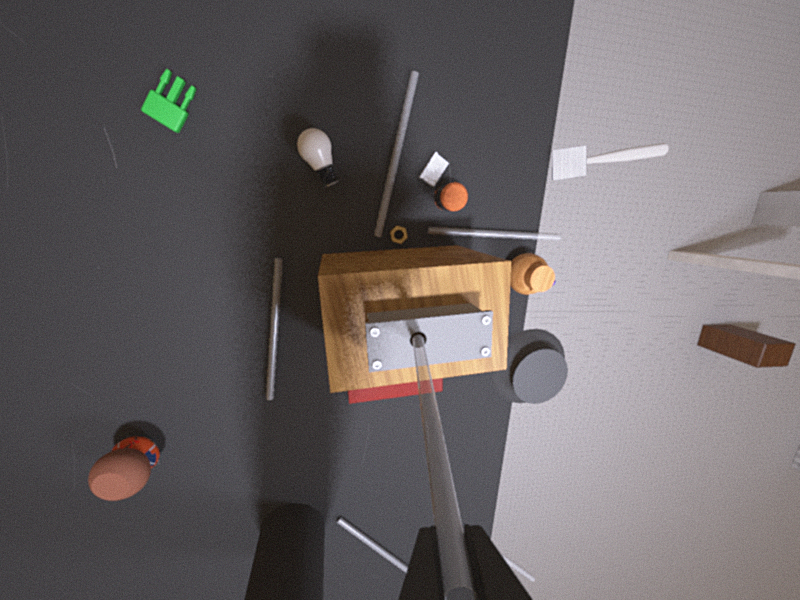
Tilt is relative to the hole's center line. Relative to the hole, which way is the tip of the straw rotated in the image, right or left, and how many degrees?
Right, 10.2 degrees
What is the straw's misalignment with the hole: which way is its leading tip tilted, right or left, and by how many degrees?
Right, 10.2 degrees
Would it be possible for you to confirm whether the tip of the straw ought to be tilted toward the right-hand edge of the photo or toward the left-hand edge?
It ought to be tilted toward the left-hand edge.
